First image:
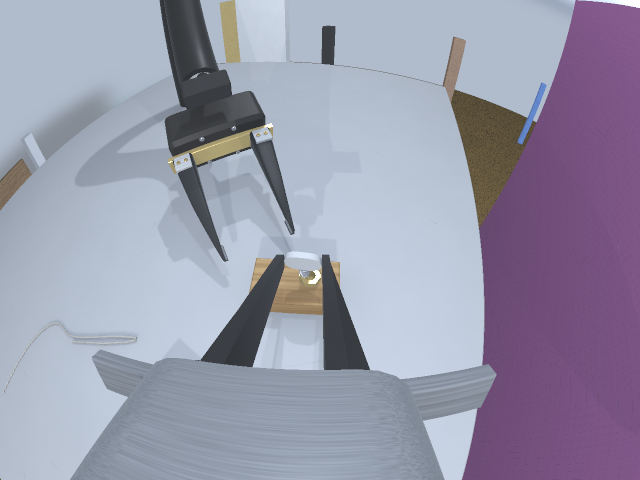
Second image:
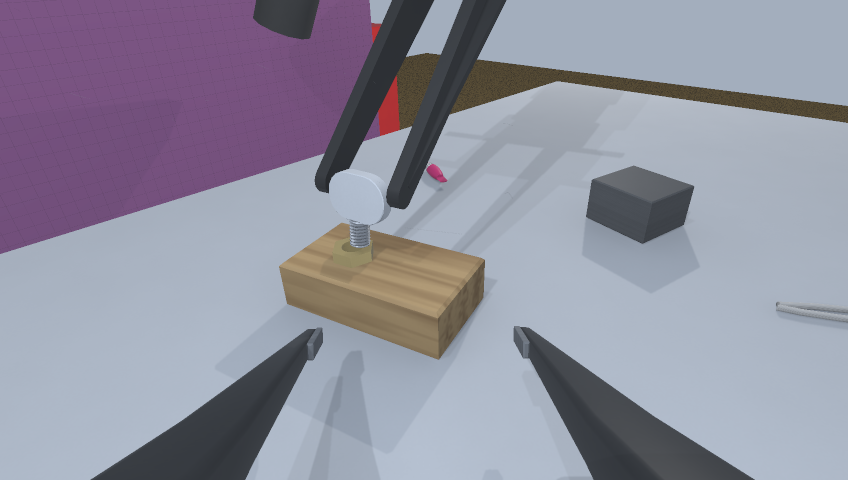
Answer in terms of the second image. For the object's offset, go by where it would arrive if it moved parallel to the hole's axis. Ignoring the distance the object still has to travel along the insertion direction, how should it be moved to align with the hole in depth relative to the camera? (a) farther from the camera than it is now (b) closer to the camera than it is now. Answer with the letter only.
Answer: a
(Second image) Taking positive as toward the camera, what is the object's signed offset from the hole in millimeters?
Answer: +3.0 mm
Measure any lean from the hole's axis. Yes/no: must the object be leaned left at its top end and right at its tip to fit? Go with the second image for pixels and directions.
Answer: yes
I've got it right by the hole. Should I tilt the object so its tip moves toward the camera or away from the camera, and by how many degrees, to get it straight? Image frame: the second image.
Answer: Tip away from the camera, 5°
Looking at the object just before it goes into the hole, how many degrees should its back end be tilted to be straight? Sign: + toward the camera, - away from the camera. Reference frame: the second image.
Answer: +5°
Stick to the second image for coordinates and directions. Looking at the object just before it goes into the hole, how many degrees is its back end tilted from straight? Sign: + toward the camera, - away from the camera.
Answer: -5°
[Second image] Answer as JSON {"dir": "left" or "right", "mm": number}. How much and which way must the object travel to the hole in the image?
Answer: {"dir": "left", "mm": 2.9}
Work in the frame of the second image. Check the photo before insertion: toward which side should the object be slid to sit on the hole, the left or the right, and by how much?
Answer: The left, 2.9 mm
